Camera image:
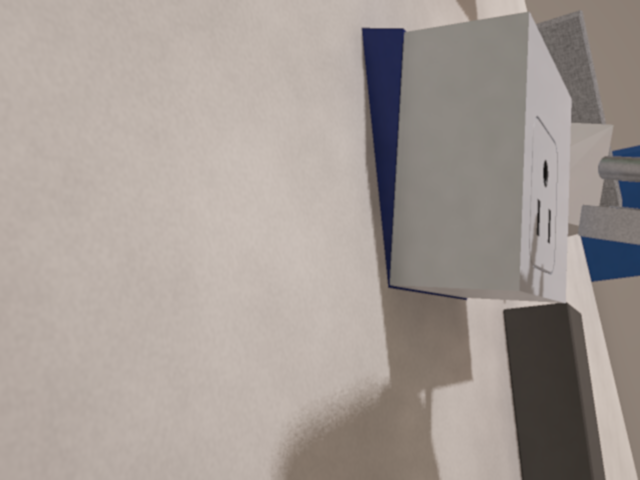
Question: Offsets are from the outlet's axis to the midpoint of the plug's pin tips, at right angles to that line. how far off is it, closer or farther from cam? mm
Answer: closer, 4.2 mm
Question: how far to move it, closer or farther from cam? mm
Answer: farther, 4.2 mm
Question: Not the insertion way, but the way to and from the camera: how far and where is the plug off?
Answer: 4.2 mm too close to the camera
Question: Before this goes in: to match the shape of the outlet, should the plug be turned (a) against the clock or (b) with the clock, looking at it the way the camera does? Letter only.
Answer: b
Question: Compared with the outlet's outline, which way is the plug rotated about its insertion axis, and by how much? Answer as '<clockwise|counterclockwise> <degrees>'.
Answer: counterclockwise 10
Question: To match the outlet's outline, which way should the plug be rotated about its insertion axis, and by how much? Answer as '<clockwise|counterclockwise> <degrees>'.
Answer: clockwise 10
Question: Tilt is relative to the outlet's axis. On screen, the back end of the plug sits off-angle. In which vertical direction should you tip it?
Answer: Up
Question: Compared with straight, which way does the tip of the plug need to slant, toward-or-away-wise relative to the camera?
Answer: Toward the camera
